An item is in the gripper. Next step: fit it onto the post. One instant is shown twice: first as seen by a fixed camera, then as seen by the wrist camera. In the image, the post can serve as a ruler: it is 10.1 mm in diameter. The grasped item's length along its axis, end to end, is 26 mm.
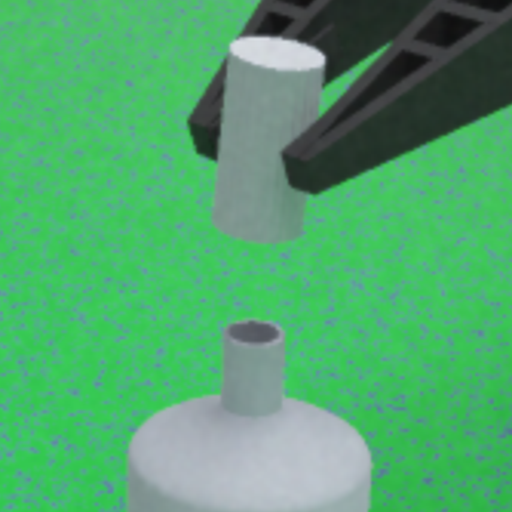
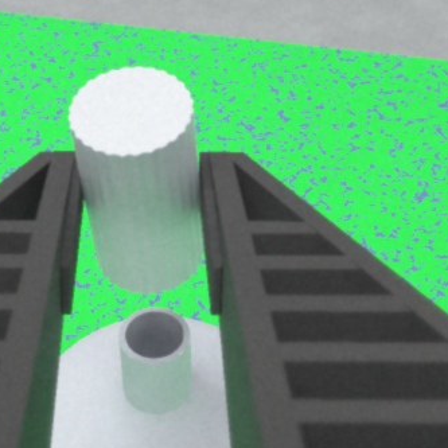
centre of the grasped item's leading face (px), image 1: (257, 225)
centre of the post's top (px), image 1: (254, 332)
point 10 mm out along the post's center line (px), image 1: (256, 272)
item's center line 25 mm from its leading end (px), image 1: (277, 58)
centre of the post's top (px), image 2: (154, 334)
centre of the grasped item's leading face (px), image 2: (150, 249)
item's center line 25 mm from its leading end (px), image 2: (131, 113)
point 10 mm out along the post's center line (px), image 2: (152, 288)
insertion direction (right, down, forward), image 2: [0.04, 0.72, 0.70]
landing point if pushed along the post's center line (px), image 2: (154, 333)
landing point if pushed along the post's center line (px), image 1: (253, 332)
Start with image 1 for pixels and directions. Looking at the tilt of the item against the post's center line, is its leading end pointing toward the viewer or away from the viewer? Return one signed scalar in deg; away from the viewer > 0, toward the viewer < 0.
-1
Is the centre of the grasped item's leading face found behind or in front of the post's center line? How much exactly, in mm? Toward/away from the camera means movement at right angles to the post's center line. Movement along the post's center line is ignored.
0 mm
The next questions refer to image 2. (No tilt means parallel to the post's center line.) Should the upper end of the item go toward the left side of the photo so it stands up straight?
No
